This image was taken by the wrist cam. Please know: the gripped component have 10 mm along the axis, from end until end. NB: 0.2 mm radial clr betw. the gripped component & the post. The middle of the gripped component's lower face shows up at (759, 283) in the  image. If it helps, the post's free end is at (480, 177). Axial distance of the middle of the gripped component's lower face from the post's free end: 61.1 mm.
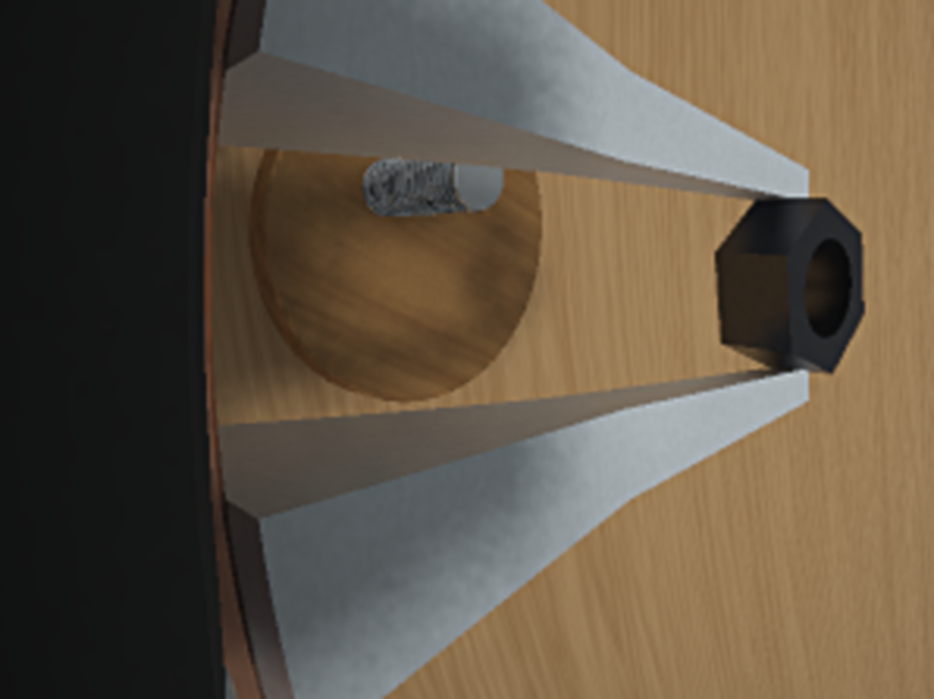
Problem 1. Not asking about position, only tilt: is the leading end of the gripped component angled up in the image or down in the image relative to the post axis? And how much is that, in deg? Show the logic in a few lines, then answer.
Leading end at (759, 283)
10 mm back along its center line: (827, 288)
If it were straight, that would be at (828, 285)
The difference has a component of 2.8 px down in the image
At about 8.15 px/mm, that's 2.8 / 8.15 = 0.3 mm
Its tail end leans asin(0.3 / 10) = 2° that way, so its leading end points up in the image
Answer: Up, 2 degrees
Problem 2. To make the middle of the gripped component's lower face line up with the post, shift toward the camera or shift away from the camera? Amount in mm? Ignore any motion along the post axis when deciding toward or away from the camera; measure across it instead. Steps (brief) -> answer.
Leading end at (759, 283), post at (480, 177)
Gap along the axis ≈ 61.1 mm
Pushed straight on, it lands at (469, 273)
Its miss has a component of 12.4 px toward the camera
Scale that way ≈ 4.4 px/mm
Offset = 12.4 / 4.4 = 2.8 mm
Answer: Away, 2.8 mm
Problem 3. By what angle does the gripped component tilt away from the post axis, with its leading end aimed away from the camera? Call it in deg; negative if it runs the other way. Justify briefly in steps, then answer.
Leading end at (759, 283)
10 mm back along its center line: (827, 288)
If it were straight, that would be at (828, 285)
The difference has a component of 0.2 px toward the camera
At about 3.88 px/mm, that's 0.2 / 3.88 = 0.1 mm
Its tail end leans asin(0.1 / 10) = 1° that way, so its leading end points away from the camera
Answer: +1
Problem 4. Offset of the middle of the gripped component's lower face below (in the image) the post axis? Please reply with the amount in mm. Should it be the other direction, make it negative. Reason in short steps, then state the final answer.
Leading end at (759, 283), post at (480, 177)
Gap along the axis ≈ 61.1 mm
Pushed straight on, it lands at (469, 273)
Its miss has a component of 95.9 px down in the image
Scale that way ≈ 5.79 px/mm
Offset = 95.9 / 5.79 = 16.6 mm
Answer: +16.6
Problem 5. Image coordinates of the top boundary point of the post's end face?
(480, 144)
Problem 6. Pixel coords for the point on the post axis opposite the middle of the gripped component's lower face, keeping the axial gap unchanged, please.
(770, 154)
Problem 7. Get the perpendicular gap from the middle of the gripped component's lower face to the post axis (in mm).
16.8 mm
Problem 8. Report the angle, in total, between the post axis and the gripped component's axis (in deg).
2 degrees
